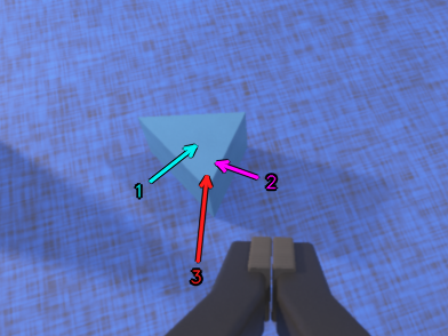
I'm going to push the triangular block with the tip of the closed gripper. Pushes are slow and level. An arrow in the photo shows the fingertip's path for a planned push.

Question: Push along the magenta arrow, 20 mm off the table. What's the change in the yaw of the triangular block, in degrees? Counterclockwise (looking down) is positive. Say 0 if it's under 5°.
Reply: 0
